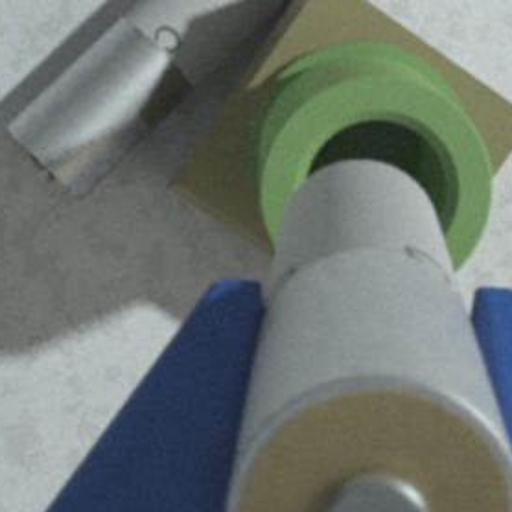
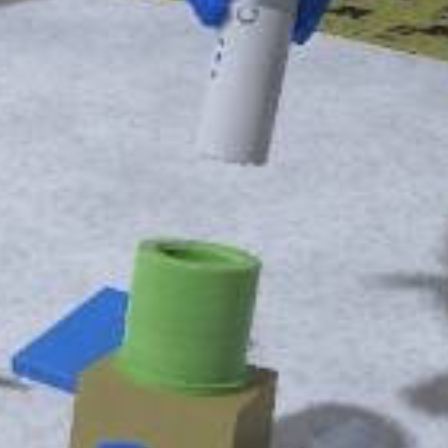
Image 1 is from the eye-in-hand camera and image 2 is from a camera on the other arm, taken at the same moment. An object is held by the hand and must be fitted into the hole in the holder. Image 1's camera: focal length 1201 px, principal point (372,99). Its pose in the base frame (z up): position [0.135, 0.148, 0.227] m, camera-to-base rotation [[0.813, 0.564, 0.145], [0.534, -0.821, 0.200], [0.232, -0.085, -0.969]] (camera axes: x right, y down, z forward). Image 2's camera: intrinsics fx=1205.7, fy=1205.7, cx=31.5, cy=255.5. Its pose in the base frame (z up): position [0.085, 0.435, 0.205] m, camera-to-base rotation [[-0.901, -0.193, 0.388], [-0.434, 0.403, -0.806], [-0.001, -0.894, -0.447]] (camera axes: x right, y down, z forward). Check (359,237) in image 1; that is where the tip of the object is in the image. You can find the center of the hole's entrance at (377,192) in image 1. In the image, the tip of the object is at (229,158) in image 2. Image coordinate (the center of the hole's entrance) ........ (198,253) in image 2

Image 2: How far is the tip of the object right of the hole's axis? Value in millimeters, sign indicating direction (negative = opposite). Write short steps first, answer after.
Tip at (229,158), hole at (198,253)
Gap along the axis ≈ 24.5 mm
Pushed straight in, it lands at (214,254)
Its miss has a component of 16.1 px right
Scale that way ≈ 3.98 px/mm
Offset = 16.1 / 3.98 = 4.0 mm
=> 4.0
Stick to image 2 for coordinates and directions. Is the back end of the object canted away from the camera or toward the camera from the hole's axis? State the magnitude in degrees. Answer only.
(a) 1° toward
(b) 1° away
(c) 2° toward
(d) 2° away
d
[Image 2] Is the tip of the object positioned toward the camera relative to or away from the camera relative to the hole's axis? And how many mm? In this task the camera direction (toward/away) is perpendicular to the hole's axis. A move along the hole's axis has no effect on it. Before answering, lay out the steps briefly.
Image 2: tip at (229,158), hole at (198,253)
Image 1: tip at (359,237), hole at (377,192)
Let g be the gap along the axis, d the offset away from image 2's camera, and s the offset to the right in image 2
s ≈ 4.0 mm
In image 2 it looks 24.3 mm out along the axis: 0.98 g + 0.21 d = 24.3
In image 1 it looks -4.0 mm across the axis (right is positive): -0.69 d - 0.72 s = -4.0
Solving: g = 24.4 mm, d = 1.6 mm
=> away, 1.6 mm
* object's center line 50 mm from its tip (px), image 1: (370,417)
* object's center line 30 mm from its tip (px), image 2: (253,38)
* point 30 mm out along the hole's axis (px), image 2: (216,135)
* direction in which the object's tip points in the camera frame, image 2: [-0.16, 0.97, 0.19]
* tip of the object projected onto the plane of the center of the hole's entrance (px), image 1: (345,193)
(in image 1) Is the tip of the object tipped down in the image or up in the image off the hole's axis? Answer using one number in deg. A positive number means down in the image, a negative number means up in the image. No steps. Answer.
-1
